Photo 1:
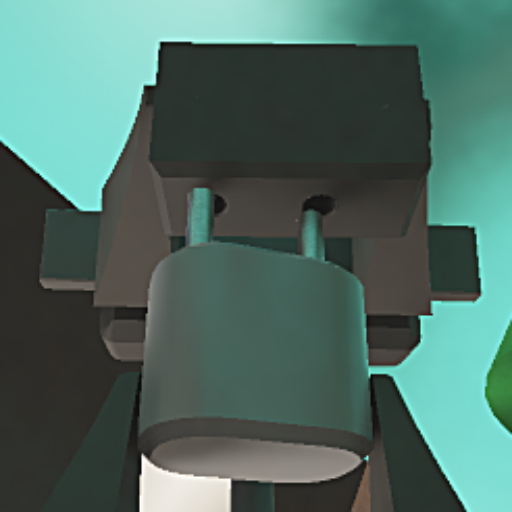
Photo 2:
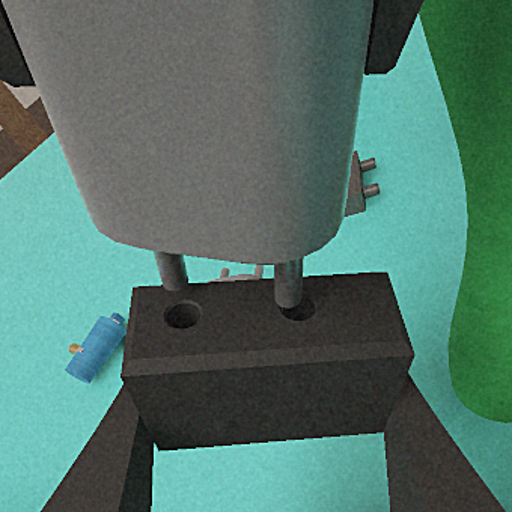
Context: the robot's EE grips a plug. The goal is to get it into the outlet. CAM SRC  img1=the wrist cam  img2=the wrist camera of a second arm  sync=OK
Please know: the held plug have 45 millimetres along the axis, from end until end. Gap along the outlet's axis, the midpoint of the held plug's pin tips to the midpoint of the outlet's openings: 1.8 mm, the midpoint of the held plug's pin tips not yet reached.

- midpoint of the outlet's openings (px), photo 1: [265, 206]
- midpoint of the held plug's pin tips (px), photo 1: [257, 205]
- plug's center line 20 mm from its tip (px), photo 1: [256, 309]
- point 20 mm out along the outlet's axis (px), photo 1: [265, 307]
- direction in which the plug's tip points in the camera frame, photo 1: [0.00, -0.93, 0.37]
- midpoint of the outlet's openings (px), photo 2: [241, 310]
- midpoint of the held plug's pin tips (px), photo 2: [231, 291]
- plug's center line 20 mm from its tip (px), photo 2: [217, 180]
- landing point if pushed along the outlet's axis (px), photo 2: [232, 299]
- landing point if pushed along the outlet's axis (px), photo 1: [257, 196]
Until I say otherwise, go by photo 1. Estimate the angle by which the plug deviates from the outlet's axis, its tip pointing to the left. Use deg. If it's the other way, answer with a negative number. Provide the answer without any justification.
0
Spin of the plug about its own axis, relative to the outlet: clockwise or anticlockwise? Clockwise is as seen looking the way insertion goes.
clockwise
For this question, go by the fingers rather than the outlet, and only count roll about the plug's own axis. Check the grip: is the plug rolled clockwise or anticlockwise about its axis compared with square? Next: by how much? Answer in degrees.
16 degrees clockwise
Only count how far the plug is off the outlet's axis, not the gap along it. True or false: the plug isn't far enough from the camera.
True
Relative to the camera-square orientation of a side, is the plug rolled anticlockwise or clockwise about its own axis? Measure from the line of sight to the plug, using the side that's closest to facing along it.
clockwise
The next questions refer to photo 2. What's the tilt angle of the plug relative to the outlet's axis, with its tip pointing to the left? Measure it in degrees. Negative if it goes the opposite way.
0
